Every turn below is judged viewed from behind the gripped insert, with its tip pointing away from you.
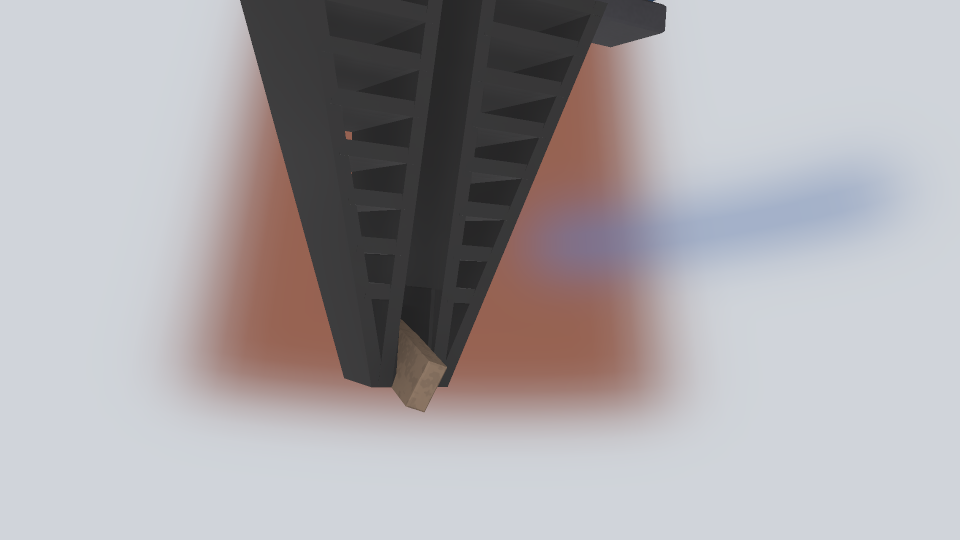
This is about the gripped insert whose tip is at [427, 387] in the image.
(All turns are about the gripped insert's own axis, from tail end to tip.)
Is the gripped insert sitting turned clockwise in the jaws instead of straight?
no

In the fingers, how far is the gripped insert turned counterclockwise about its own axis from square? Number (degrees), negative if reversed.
16
